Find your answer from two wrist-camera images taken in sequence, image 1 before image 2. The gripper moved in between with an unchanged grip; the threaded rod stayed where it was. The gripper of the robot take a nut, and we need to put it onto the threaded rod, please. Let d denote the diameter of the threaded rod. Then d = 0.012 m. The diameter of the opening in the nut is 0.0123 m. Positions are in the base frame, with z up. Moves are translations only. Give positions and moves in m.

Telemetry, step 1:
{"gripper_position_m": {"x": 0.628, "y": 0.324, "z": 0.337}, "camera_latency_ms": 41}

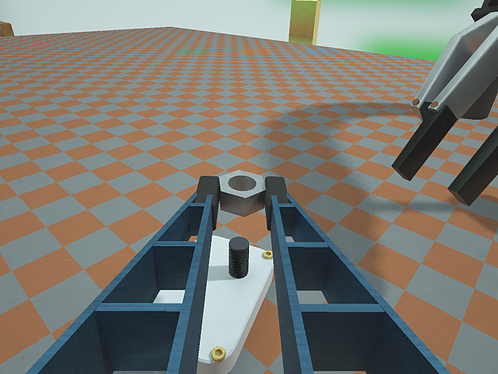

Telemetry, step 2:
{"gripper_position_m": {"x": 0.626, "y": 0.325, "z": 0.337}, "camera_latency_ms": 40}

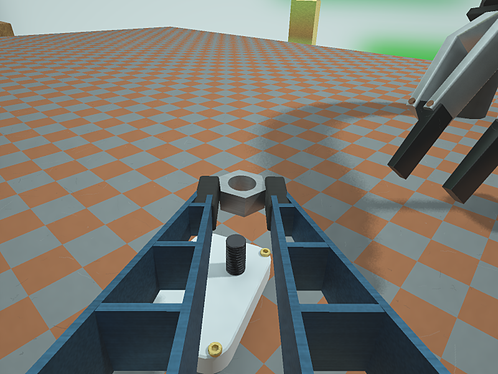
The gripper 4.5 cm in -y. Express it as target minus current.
{"x": 0.000, "y": -0.045, "z": 0.000}

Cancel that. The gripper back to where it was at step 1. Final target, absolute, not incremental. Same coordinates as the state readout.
{"x": 0.628, "y": 0.324, "z": 0.337}
